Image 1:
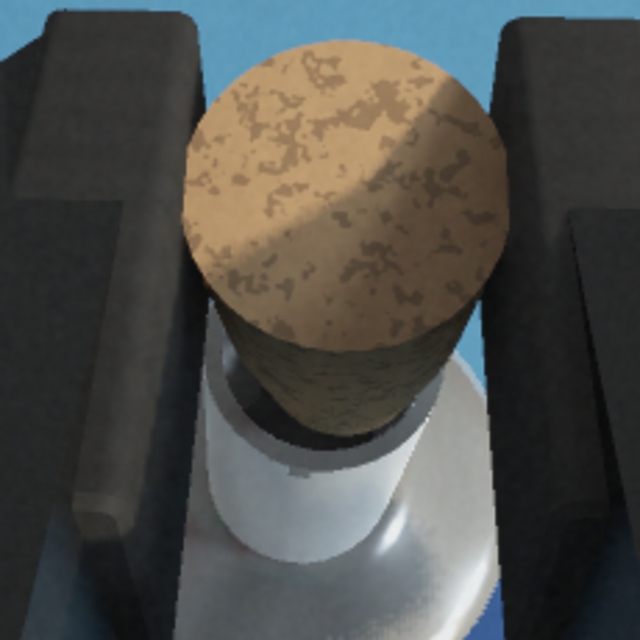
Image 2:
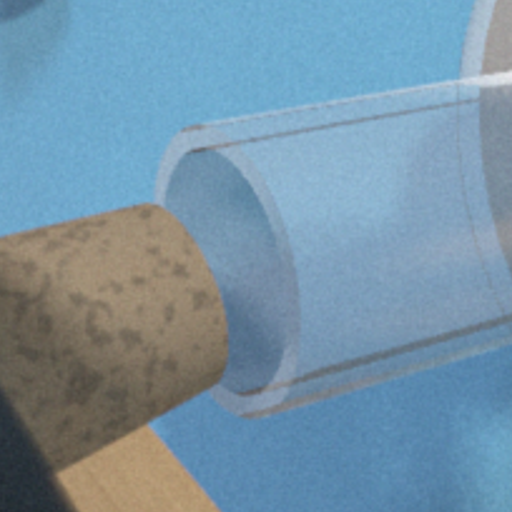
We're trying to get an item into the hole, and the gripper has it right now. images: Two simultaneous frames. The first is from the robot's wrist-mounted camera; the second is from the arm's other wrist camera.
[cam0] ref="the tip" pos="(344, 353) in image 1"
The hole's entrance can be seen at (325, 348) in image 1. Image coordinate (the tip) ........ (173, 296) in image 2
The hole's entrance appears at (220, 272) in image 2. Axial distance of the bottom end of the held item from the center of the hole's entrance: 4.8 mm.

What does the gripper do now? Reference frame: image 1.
Tilt the item's tail end 3° right and 7° away from the camera, pivoting on its tip. Move the item 2 mm left and 2 mm away from the camera. Then push it straight in.
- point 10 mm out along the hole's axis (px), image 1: (334, 301)
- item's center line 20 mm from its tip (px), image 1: (345, 275)
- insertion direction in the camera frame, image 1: [-0.09, 0.51, 0.85]
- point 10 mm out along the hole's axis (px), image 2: (83, 304)
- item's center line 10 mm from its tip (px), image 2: (33, 350)
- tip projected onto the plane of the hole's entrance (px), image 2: (238, 281)
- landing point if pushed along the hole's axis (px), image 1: (339, 374)

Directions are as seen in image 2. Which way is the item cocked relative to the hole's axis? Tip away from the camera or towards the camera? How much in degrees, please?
1° away
